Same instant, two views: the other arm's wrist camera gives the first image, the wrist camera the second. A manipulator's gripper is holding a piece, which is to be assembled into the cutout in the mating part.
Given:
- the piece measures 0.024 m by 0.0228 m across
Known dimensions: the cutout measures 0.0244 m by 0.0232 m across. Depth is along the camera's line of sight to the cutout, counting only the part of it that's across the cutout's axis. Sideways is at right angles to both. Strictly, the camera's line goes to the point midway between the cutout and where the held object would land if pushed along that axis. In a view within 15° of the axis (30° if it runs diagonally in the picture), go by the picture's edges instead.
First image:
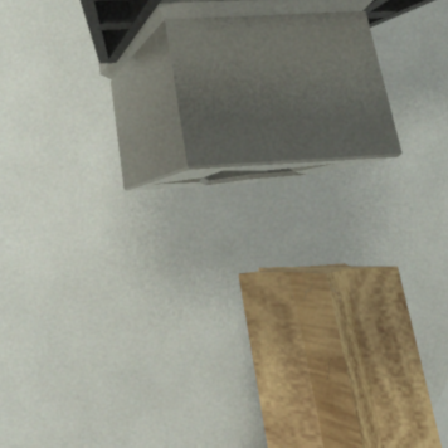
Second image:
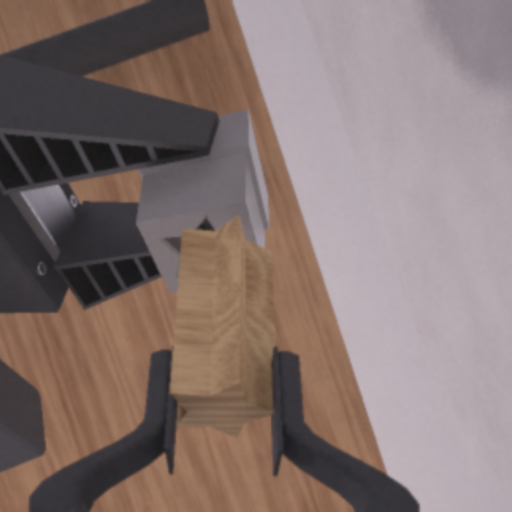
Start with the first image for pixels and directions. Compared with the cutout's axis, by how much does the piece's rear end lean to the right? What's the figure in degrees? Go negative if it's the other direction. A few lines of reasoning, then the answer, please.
Leading end at [310, 268]
20 mm back along its center line: [336, 396]
If it were straight, that would be at [336, 396]
The difference has a component of 0.0 px to the left
At about 6.97 px/mm, that's 0.0 / 6.97 = 0.0 mm
Its rear end leans asin(0.0 / 20) = 0° that way
Final answer: 0
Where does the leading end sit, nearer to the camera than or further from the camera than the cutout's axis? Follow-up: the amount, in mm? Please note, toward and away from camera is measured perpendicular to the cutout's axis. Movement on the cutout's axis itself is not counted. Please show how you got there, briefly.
The first image: leading end at [310, 268], cutout at [242, 176]
The second image: leading end at [223, 250], cutout at [204, 252]
Let g be the gap along the axis, d the offset away from the first image's camera, and s the offset to the right in the first image
s ≈ 7.6 mm
In the first image it looks 16.7 mm out along the axis: 1.0 g + 0.08 d = 16.7
In the second image it looks 4.9 mm across the axis (right is positive): 0.69 d - 0.72 s = 4.9
Solving: g = 15.5 mm, d = 15.0 mm
Final answer: Further, 15.0 mm
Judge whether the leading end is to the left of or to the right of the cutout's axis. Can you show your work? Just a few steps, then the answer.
Leading end at [310, 268], cutout at [242, 176]
Gap along the axis ≈ 15.6 mm
Pushed straight in, it lands at [292, 178]
Its miss has a component of 48.9 px to the right
Scale that way ≈ 6.4 px/mm
Offset = 48.9 / 6.4 = 7.6 mm
Final answer: Right
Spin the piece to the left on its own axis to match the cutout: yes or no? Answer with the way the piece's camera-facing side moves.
Yes
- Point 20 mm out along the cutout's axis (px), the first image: [265, 307]
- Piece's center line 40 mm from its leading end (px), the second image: [220, 378]
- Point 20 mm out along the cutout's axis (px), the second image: [202, 303]
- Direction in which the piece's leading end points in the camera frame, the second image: [0.02, -0.84, 0.55]
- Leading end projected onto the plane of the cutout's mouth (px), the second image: [223, 210]
